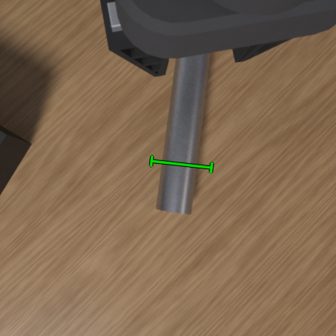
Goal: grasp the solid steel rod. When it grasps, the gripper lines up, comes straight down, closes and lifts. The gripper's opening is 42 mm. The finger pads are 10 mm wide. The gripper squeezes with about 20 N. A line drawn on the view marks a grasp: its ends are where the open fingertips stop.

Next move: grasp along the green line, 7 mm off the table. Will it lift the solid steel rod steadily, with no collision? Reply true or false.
true
